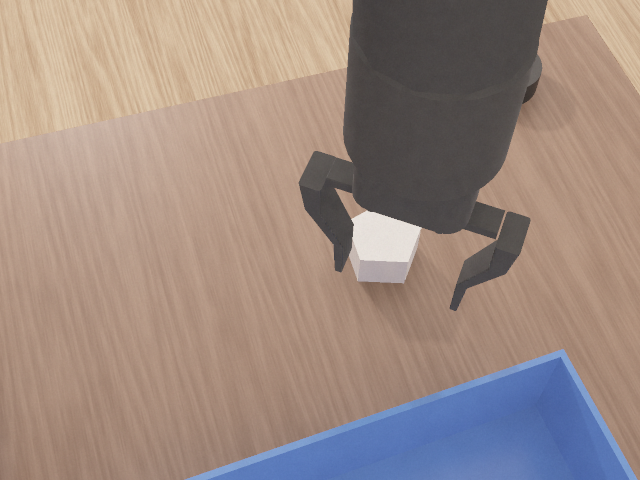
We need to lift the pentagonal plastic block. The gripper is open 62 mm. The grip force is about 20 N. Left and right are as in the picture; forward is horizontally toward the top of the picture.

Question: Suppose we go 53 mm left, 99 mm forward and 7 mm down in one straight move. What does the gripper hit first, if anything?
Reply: Nothing
